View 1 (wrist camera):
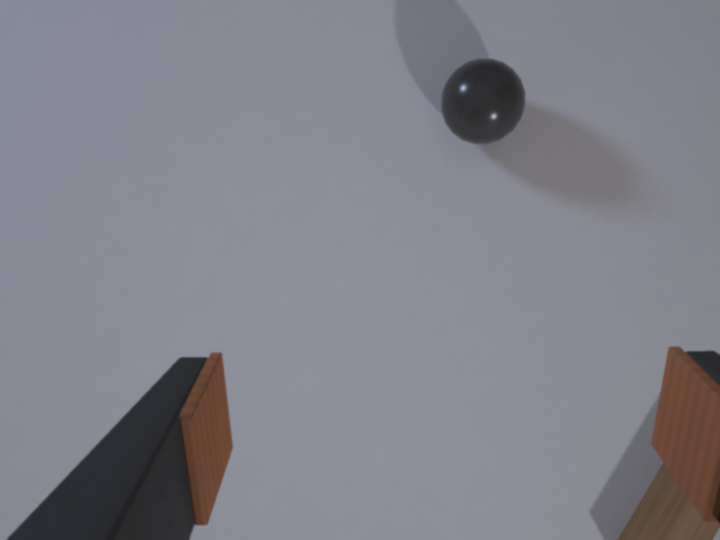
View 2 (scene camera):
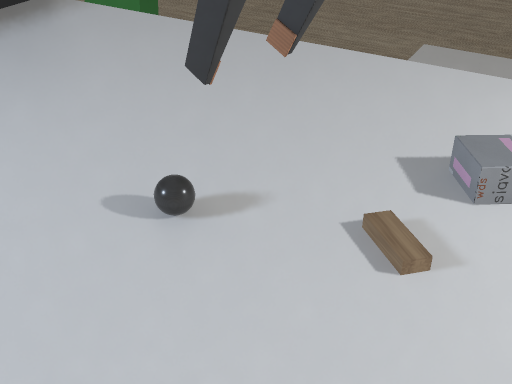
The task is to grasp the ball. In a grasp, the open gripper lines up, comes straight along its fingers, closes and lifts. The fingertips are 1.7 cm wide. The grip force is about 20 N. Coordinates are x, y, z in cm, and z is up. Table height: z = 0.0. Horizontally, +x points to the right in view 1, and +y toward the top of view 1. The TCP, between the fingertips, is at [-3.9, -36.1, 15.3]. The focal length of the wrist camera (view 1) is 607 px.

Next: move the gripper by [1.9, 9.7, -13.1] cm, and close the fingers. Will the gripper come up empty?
No.
